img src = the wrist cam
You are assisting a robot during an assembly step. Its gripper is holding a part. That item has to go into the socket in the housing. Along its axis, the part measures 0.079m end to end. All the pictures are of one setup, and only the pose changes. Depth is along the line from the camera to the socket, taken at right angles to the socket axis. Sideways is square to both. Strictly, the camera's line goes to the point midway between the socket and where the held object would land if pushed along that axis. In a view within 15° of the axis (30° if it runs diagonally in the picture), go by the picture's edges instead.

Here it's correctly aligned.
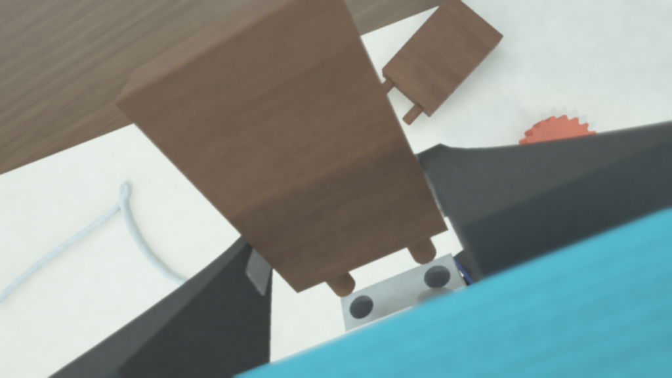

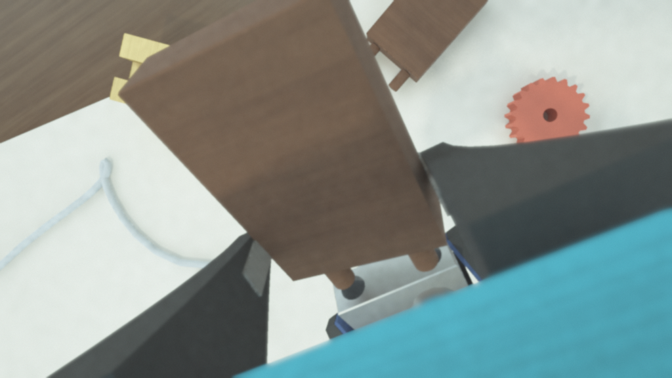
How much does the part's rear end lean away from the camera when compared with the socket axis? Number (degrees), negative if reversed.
+5
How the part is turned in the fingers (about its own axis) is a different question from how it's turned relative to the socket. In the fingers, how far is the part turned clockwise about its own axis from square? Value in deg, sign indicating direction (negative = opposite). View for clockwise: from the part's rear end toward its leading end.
+12
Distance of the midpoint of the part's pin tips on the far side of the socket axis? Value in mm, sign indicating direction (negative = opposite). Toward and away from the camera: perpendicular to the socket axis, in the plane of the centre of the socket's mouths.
-3.0
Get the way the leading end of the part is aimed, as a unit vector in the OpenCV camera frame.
[0.44, 0.67, 0.60]
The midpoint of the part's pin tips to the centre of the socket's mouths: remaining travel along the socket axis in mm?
6.2 mm
